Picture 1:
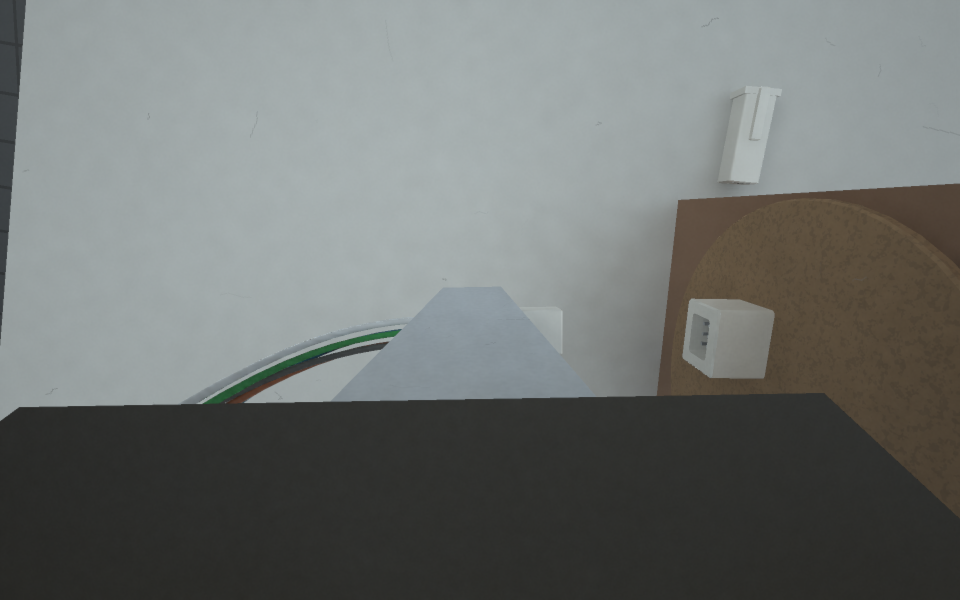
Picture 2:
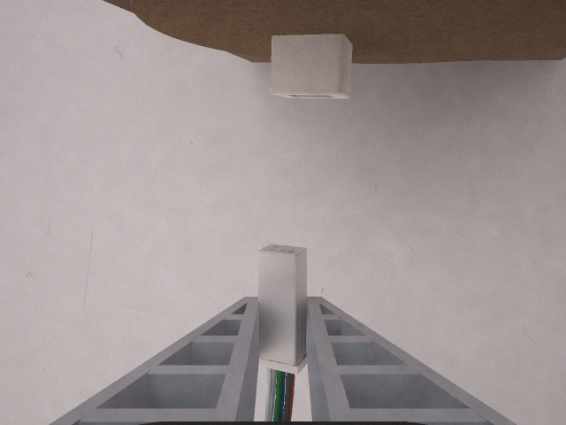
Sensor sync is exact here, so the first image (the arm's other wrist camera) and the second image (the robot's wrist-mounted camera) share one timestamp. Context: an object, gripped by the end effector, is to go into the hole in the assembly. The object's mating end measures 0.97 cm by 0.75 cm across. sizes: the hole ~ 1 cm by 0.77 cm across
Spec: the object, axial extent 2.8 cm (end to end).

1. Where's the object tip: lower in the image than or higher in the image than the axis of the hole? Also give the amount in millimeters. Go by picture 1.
higher, 1.0 mm
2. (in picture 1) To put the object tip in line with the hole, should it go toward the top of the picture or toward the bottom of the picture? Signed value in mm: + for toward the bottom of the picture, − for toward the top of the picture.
1.0
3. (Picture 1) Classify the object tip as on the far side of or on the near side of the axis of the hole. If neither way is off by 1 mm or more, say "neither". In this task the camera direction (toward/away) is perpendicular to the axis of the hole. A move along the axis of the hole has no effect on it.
near side
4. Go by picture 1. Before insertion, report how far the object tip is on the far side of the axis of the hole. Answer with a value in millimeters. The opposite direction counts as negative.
-8.5
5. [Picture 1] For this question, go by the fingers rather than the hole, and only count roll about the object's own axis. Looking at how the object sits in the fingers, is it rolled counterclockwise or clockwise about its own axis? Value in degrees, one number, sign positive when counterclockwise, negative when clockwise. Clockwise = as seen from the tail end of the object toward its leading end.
24
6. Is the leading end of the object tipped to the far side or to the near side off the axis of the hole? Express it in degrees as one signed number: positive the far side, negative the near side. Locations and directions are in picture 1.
-1
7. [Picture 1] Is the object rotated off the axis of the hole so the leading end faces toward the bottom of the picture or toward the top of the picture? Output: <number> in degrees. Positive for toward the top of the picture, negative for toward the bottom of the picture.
2
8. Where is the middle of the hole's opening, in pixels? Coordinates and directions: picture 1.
(698, 336)
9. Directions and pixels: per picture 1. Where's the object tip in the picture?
(559, 329)
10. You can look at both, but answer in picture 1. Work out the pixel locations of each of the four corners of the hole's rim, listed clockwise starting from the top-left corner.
(693, 312), (710, 320), (704, 361), (688, 351)
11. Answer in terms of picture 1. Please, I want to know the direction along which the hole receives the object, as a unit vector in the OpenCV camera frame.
[1.00, 0.02, 0.00]
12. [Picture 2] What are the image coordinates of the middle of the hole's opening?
(311, 96)
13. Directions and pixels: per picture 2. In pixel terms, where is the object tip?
(282, 249)
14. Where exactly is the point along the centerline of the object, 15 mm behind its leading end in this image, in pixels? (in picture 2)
(282, 310)
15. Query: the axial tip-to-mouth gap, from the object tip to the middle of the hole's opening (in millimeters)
35.2 mm
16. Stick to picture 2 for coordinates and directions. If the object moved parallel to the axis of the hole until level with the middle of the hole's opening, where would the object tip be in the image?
(287, 93)
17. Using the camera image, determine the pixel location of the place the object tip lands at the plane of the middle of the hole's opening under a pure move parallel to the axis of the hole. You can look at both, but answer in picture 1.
(719, 332)
